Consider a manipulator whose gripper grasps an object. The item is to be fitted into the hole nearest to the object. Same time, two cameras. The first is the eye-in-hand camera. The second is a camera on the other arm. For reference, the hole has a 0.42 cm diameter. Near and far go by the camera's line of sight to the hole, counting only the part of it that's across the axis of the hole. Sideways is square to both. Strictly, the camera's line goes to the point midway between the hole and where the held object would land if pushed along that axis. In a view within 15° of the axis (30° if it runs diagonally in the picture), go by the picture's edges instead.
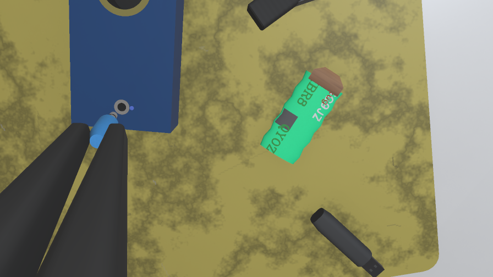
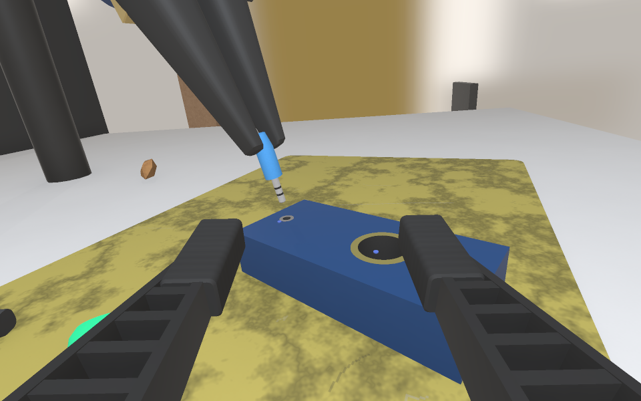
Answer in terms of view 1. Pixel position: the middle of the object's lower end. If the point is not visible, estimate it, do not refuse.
(113, 115)
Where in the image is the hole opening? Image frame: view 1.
(121, 107)
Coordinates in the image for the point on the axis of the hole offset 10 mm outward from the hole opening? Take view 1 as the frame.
(114, 110)
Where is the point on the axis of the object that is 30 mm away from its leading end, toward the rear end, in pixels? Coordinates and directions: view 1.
(100, 136)
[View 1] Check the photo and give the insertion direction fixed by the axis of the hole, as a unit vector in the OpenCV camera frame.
[-0.01, -0.23, 0.97]
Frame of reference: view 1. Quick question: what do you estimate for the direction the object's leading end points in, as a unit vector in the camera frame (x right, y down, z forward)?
[-0.16, -0.34, 0.93]
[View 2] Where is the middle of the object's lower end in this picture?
(282, 201)
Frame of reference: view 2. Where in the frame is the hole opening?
(286, 218)
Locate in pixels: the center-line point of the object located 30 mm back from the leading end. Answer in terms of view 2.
(262, 144)
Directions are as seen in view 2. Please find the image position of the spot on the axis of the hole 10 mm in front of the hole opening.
(284, 199)
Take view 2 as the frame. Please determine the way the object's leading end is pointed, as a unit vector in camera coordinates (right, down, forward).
[0.26, 0.88, 0.39]
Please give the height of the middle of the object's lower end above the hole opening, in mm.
8.0 mm
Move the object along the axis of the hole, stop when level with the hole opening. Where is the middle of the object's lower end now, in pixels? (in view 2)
(284, 216)
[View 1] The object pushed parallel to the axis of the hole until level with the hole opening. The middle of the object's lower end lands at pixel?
(119, 112)
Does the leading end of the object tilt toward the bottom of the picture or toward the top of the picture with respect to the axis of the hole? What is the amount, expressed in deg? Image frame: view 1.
Up, 10 degrees
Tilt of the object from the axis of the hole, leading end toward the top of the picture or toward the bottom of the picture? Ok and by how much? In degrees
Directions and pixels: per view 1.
Up, 10 degrees
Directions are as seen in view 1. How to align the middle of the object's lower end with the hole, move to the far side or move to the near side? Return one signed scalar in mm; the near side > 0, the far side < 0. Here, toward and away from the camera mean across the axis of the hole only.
2.3
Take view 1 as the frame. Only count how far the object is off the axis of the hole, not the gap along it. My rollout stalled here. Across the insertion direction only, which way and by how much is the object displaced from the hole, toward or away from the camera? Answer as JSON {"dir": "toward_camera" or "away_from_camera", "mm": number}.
{"dir": "away_from_camera", "mm": 2.3}
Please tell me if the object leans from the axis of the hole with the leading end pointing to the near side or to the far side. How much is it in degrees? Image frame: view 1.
Far side, 5 degrees
